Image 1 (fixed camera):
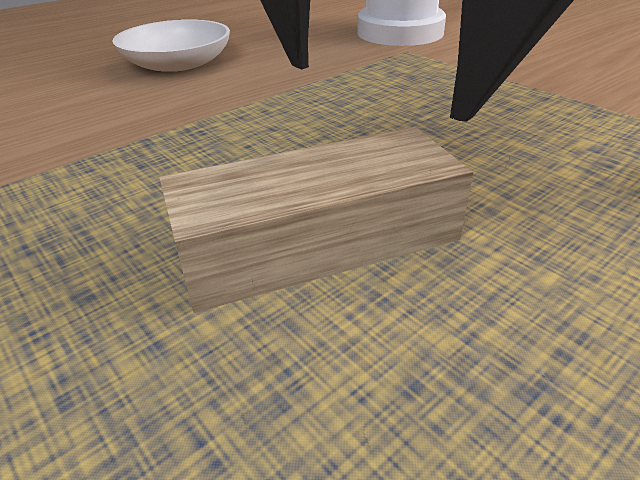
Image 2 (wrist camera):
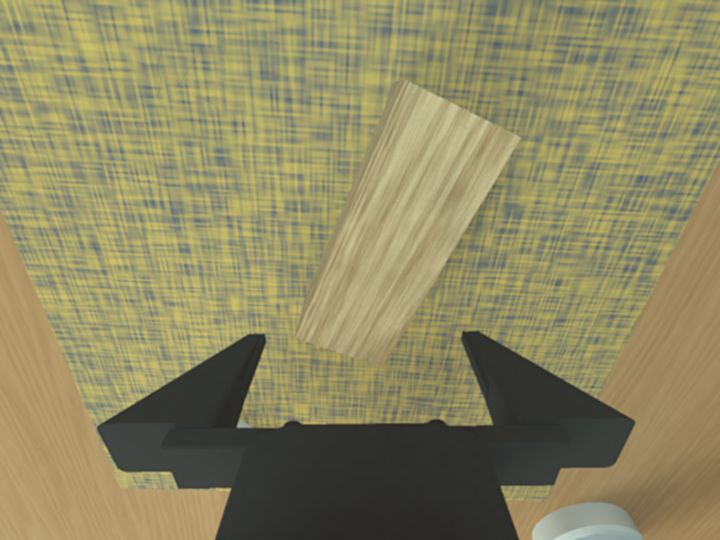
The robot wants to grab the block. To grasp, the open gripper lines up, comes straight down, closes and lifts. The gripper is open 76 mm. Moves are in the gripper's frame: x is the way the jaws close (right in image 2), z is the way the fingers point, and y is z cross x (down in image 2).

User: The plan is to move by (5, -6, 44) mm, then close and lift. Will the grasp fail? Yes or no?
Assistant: No
